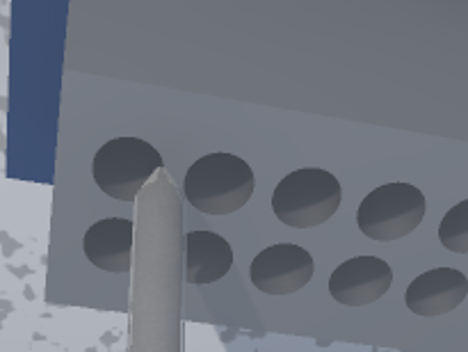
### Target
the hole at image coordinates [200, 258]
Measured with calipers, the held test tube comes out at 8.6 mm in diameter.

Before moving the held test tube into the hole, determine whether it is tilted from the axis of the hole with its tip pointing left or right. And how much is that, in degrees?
right, 1.9°

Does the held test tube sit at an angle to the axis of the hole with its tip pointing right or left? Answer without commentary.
right

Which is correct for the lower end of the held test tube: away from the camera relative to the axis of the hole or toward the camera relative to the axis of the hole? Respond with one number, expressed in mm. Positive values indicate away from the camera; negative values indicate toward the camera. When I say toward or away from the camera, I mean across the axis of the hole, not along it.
-19.8

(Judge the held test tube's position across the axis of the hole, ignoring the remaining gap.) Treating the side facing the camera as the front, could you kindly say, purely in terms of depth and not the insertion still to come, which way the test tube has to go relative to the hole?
Toward the back

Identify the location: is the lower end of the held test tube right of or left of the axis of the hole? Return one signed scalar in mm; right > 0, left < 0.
-6.4

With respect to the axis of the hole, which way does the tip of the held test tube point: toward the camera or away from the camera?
toward

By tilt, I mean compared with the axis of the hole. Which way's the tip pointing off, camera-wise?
Toward the camera.

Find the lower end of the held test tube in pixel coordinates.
[161, 172]

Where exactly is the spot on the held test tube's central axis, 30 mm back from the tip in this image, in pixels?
[156, 303]

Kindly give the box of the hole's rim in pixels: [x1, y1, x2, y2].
[167, 230, 232, 284]

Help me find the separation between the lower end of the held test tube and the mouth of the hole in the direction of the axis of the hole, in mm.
2.2 mm

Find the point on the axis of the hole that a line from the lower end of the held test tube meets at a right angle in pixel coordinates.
[200, 266]

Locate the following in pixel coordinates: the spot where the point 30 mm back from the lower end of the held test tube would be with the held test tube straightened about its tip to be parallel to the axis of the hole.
[162, 294]

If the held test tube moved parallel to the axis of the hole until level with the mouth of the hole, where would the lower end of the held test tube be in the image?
[161, 164]
